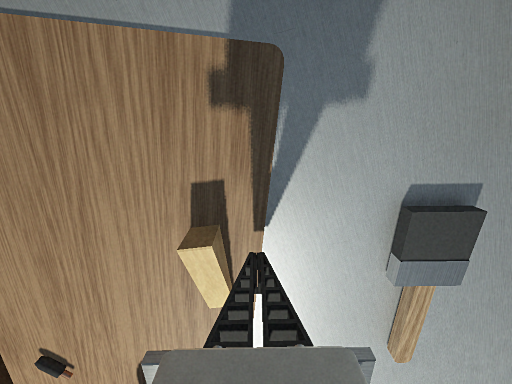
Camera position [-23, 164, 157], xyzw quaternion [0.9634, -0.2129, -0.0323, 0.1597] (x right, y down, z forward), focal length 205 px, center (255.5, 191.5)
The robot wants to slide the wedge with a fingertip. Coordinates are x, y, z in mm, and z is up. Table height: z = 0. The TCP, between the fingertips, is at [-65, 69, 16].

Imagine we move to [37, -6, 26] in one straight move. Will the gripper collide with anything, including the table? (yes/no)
no

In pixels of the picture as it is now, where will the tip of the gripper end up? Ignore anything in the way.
[410, 290]

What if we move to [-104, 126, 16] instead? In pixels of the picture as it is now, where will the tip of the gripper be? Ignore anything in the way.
[178, 218]

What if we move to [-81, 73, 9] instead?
[237, 255]

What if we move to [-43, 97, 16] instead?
[267, 217]

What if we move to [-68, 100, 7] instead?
[237, 221]
